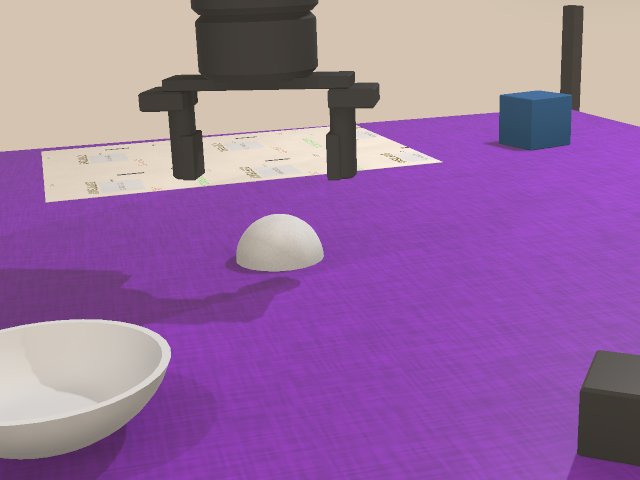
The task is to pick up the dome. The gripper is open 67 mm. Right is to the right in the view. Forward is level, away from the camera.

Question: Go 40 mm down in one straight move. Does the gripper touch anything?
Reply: No.
